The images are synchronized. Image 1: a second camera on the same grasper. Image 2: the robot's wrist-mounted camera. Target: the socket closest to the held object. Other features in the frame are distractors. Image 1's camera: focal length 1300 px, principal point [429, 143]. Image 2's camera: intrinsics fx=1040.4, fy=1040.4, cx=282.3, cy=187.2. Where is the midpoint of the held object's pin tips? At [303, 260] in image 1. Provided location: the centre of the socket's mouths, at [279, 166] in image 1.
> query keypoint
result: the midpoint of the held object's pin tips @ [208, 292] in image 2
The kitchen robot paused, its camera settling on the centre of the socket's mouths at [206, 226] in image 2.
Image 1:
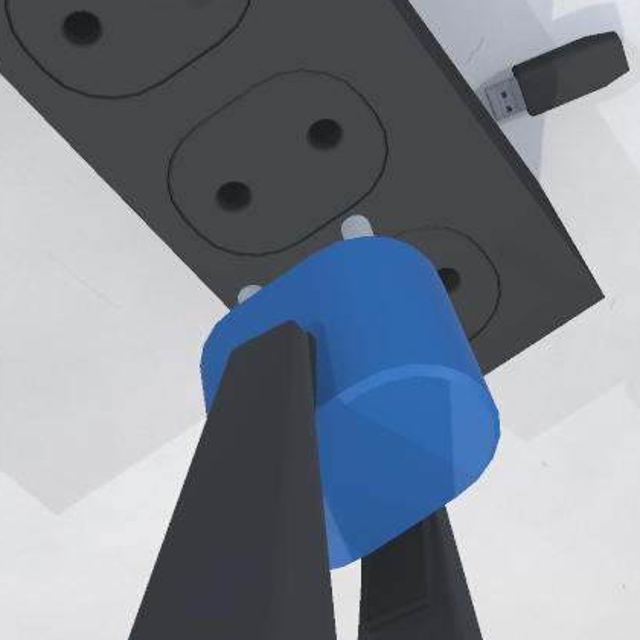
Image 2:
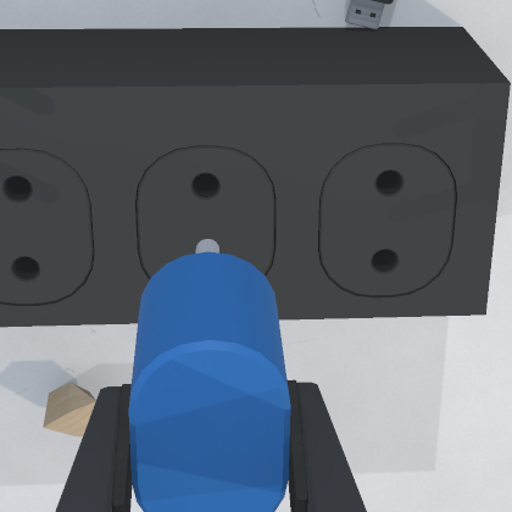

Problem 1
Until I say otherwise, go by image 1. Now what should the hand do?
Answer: It's lined up and straight, so push it straight in.
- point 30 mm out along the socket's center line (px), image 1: [302, 264]
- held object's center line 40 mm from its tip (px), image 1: [351, 434]
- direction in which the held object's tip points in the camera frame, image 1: [-0.23, -0.47, 0.85]
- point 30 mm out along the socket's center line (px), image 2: [206, 296]
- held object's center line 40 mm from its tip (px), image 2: [210, 417]
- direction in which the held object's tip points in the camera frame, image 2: [-0.07, -0.39, 0.92]
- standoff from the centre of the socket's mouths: 28.9 mm
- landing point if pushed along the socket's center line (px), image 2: [207, 226]
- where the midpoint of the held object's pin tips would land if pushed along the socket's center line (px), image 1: [280, 167]

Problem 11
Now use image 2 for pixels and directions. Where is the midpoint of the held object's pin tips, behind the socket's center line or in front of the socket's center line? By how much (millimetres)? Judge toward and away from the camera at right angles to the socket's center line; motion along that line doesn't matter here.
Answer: in front, 0.1 mm
